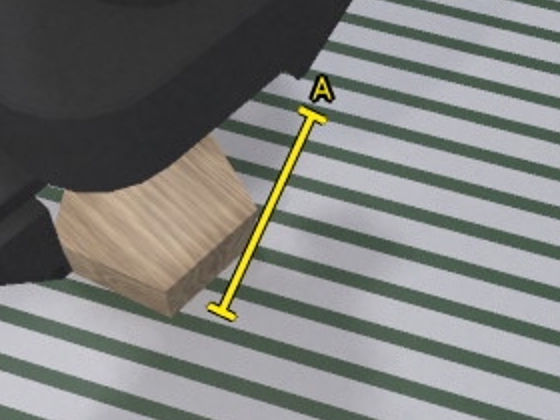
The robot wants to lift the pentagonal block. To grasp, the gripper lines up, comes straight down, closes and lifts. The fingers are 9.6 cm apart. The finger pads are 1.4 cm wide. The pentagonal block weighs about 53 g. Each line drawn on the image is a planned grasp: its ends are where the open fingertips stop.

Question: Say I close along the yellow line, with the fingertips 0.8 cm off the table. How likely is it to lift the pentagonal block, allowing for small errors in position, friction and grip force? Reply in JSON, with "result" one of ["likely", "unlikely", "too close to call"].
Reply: {"result": "unlikely"}
